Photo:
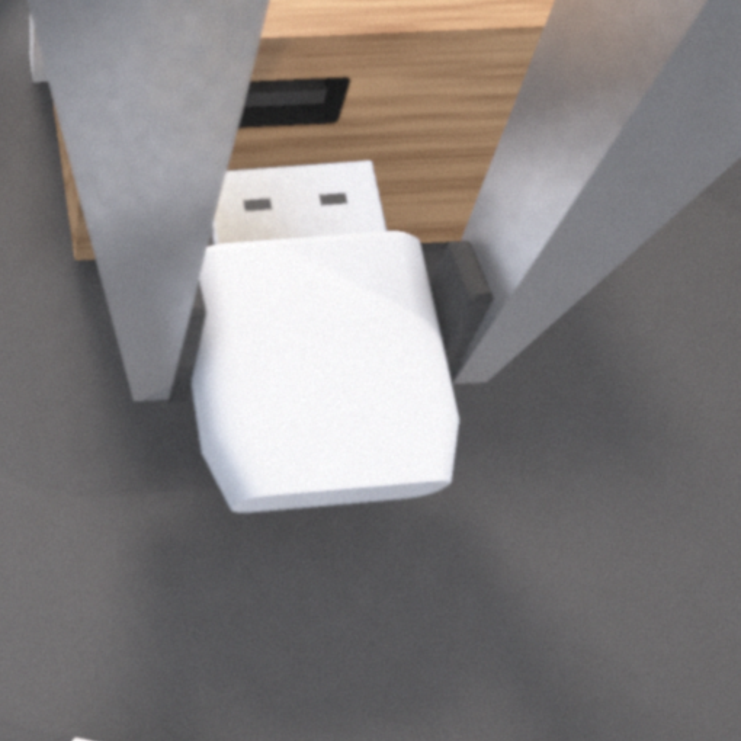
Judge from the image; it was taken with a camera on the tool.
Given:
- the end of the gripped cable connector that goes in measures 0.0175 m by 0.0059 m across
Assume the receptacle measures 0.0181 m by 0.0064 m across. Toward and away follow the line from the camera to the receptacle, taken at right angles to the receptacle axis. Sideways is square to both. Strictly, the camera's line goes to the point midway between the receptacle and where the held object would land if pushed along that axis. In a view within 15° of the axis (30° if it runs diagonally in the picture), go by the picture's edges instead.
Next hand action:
Tilt the gripped cable connector's back end 6° to the right and 18° nearer to the camera, pivoting on its tip. Shift the gripped cable connector 0.9 mm nearer to the camera. Then push it straight in.
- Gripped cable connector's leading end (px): (281, 179)
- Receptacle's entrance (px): (262, 104)
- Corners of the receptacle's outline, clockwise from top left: (183, 83), (352, 76), (337, 124), (176, 131)
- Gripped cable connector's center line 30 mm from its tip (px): (332, 458)
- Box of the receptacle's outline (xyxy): [176, 76, 352, 131]
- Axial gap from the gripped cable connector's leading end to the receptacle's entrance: 10.6 mm
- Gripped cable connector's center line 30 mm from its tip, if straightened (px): (352, 415)
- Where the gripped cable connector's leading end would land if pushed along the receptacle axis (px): (260, 111)
